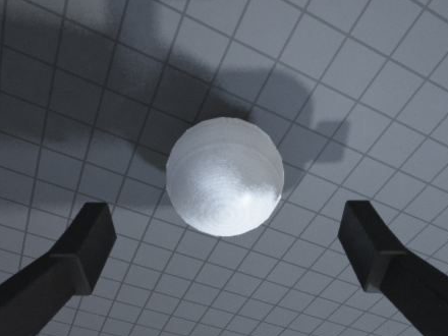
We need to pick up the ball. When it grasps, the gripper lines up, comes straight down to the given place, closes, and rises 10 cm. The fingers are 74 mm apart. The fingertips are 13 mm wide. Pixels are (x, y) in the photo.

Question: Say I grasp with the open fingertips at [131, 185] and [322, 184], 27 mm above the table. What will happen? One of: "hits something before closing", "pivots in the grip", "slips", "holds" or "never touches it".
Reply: holds
